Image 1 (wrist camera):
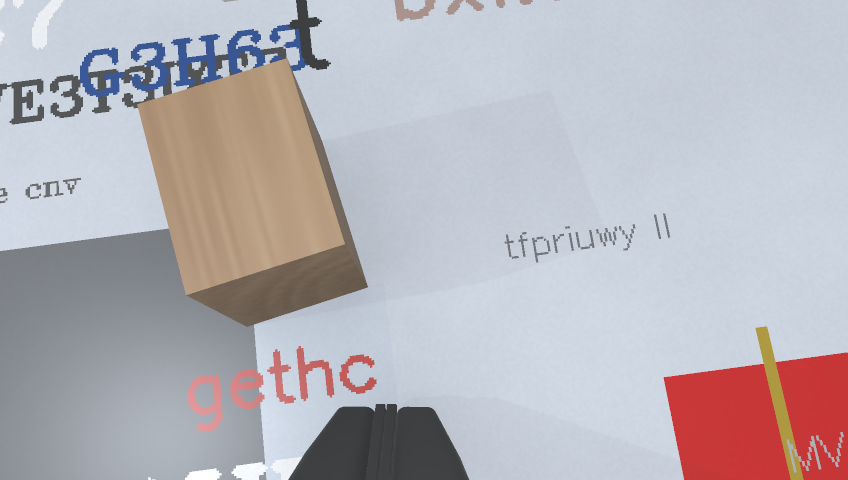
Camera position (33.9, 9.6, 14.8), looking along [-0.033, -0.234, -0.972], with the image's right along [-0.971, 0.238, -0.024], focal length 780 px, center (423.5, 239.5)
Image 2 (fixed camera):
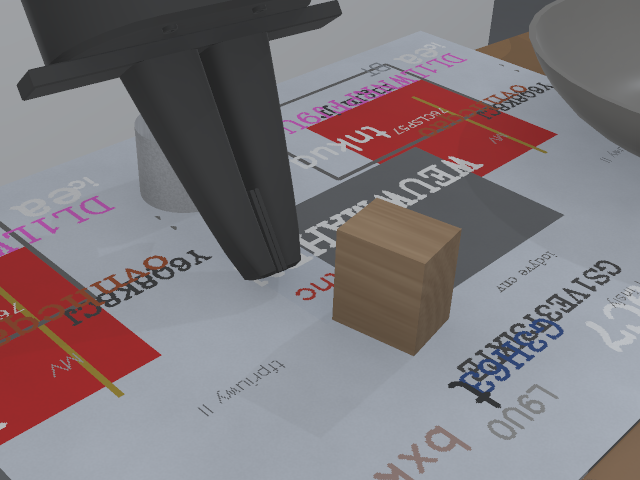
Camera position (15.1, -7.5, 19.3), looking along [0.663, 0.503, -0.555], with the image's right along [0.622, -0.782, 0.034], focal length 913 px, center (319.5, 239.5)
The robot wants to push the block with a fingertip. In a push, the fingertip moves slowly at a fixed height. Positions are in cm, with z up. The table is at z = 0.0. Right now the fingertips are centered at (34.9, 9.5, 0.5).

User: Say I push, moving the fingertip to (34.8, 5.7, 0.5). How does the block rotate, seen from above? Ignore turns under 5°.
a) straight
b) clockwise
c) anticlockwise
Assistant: c

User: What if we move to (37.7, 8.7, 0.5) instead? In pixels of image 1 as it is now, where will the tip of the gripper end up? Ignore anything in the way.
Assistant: (220, 430)
